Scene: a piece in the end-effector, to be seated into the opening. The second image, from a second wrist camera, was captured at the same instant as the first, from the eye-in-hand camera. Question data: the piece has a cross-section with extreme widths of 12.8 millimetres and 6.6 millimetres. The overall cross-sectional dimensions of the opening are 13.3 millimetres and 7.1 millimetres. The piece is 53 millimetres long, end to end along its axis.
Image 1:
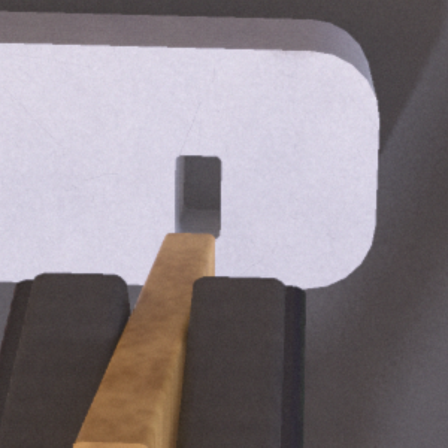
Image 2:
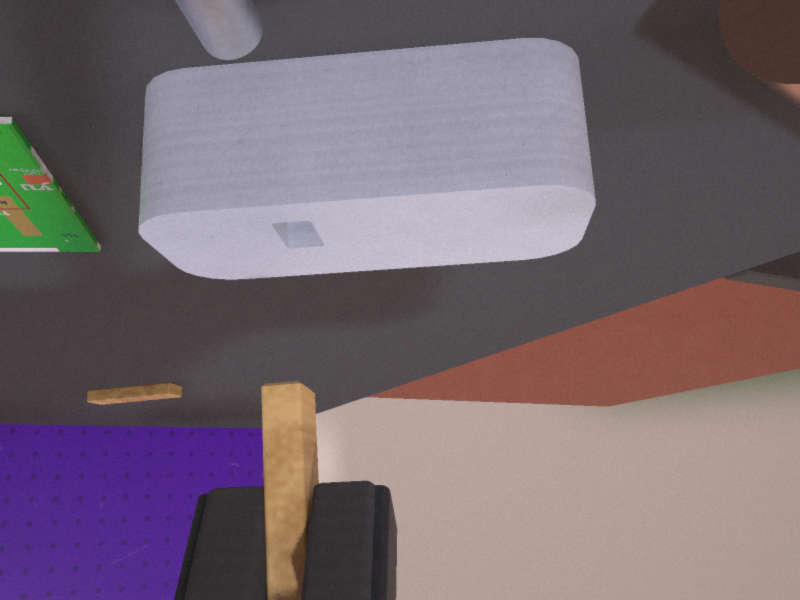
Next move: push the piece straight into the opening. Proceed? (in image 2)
Not yet. Shift the piece 1.9 mm right and 1.1 mm to the far side. Then guide it straight in.
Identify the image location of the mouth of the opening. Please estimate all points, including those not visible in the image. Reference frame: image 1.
(197, 197)
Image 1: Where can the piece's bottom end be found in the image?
(189, 279)
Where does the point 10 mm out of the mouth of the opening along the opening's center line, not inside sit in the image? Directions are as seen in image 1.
(191, 220)
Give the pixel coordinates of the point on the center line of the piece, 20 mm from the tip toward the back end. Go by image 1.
(166, 347)
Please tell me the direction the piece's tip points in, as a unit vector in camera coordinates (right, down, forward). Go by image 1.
[0.02, -0.14, 0.99]
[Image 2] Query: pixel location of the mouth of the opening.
(298, 235)
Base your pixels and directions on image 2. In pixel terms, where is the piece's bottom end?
(289, 387)
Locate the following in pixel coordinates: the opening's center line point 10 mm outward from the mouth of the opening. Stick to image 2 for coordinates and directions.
(299, 288)
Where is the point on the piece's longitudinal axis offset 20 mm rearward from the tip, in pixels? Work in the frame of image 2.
(293, 509)
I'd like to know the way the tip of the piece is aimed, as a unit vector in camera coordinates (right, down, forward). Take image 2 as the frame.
[-0.07, -0.96, 0.26]
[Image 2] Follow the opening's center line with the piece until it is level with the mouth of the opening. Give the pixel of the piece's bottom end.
(288, 232)
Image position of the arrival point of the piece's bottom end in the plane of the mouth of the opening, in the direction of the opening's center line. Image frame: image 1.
(208, 207)
